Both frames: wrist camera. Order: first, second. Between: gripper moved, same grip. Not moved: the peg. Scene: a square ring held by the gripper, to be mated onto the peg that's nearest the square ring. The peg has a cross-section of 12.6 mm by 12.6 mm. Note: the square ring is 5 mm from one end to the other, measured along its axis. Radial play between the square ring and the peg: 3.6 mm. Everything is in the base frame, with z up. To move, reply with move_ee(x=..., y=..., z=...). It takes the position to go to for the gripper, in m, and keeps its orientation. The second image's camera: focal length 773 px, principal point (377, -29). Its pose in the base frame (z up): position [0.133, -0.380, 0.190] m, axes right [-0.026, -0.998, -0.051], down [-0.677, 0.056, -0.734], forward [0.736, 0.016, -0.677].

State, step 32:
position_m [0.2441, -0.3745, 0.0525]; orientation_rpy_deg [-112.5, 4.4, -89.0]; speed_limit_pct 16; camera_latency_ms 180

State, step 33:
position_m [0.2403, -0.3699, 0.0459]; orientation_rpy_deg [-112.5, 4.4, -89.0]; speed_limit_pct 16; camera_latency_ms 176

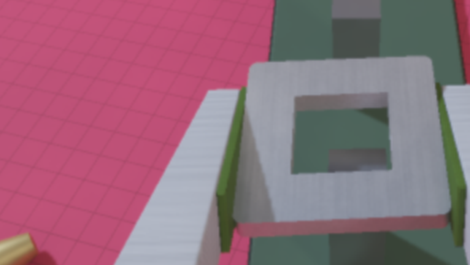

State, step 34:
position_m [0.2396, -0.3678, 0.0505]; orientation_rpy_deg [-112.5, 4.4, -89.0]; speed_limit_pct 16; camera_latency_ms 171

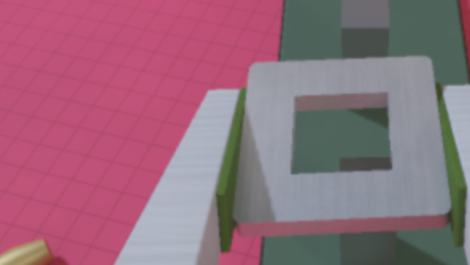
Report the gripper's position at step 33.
[0.2403, -0.3699, 0.0459]

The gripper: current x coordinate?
0.2396
